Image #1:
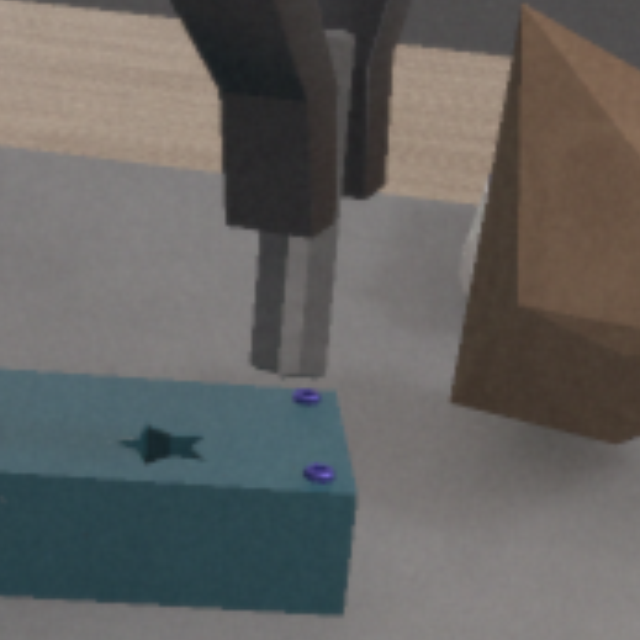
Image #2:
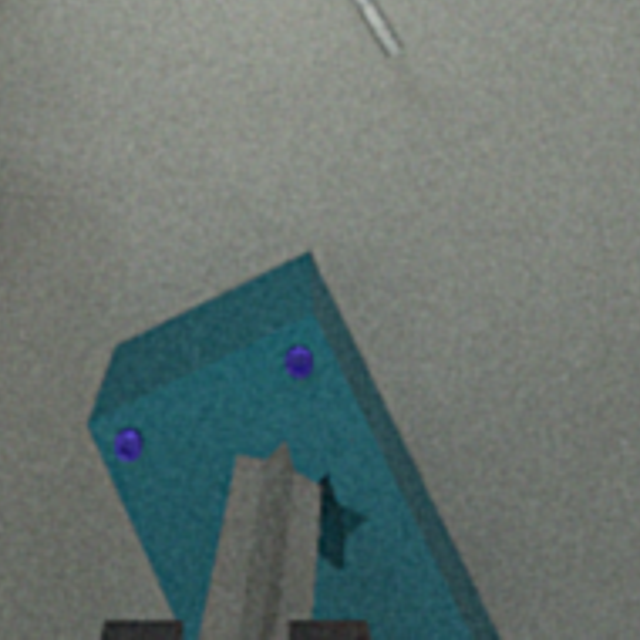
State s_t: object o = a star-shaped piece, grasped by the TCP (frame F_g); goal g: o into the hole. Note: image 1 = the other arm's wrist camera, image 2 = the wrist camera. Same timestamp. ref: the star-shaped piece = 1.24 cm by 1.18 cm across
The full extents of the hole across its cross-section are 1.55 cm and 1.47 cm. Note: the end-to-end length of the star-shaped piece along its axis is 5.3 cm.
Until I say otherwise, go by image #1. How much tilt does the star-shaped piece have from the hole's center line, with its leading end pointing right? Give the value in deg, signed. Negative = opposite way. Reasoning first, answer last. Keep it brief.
Leading end at x=291, y=372
10 mm back along its center line: x=296, y=309
If it were straight, that would be at x=297, y=311
The difference has a component of 0.8 px left
At about 6.53 px/mm, that's 0.8 / 6.53 = 0.1 mm
Its rear end leans asin(0.1 / 10) = 1° that way, so its leading end points right
=> 1
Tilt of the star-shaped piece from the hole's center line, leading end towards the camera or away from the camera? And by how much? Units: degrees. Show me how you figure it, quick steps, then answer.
Leading end at x=291, y=372
10 mm back along its center line: x=296, y=309
If it were straight, that would be at x=297, y=311
The difference has a component of 2.6 px away from the camera
At about 2.1 px/mm, that's 2.6 / 2.1 = 1.2 mm
Its rear end leans asin(1.2 / 10) = 7° that way, so its leading end points towards the camera
=> 7 degrees towards
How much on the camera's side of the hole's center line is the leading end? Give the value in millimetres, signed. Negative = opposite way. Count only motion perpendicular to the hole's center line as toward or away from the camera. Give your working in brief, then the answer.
Image #1: leading end at x=291, y=372, hole at x=162, y=444
Image #2: leading end at x=276, y=479, hole at x=319, y=524
Let g be the gap along the axis, d the offset away from image #1's camera, and s the offset to the right in image #1
s ≈ 19.1 mm
In image #1 it looks 12.5 mm out along the axis: 0.92 g + 0.39 d - 0.01 s = 12.5
In image #2 it looks -5.9 mm across the axis (right is positive): -0.93 d - 0.37 s = -5.9
Solving: g = 14.3 mm, d = -1.3 mm
=> 1.3
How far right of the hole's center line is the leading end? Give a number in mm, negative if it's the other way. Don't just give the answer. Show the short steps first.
Leading end at x=291, y=372, hole at x=162, y=444
Gap along the axis ≈ 14.4 mm
Pushed straight in, it lands at x=282, y=457
Its miss has a component of 121.1 px right
Scale that way ≈ 6.35 px/mm
Offset = 121.1 / 6.35 = 19.1 mm
=> 19.1
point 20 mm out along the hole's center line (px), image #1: x=171, y=325
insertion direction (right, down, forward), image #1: [-0.09, 0.94, 0.33]
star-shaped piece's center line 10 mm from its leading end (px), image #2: x=267, y=545
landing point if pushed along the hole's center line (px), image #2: x=277, y=407
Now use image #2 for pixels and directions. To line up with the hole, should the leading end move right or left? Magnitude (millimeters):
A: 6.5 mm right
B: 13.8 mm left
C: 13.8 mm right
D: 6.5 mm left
A
